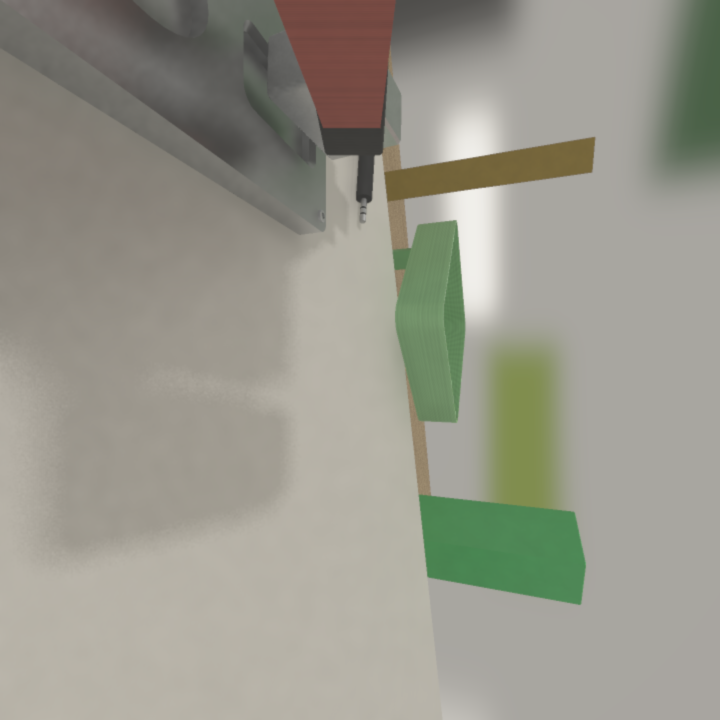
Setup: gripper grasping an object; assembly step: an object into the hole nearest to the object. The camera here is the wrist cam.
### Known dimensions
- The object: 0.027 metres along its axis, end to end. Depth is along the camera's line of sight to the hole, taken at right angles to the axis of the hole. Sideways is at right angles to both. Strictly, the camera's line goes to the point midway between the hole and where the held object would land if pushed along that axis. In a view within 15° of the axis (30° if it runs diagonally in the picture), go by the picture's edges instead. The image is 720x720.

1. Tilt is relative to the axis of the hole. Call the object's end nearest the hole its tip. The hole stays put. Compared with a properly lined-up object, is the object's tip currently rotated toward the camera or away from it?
The tip is rotated 5° away from the camera.

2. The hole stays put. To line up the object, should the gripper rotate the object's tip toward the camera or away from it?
Rotate the tip 5° toward the camera.

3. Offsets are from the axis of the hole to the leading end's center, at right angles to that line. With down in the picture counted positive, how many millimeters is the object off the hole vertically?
1.6 mm

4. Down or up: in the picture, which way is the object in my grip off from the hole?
down

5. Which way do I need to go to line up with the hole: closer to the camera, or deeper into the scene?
Closer to the camera.

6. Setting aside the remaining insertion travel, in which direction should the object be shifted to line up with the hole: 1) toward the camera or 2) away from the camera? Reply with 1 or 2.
1

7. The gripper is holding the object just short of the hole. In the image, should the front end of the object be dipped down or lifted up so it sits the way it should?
up

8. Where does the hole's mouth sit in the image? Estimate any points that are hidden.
(285, 105)

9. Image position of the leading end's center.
(303, 106)

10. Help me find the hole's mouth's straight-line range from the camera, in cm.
15.5 cm

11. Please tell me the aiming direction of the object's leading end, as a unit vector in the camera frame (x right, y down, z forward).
[-0.91, -0.01, 0.42]

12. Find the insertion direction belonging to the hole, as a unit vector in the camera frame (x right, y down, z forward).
[-0.94, 0.00, 0.33]

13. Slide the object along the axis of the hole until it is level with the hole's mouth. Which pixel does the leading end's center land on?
(290, 110)

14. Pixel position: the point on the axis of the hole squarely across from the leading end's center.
(299, 101)
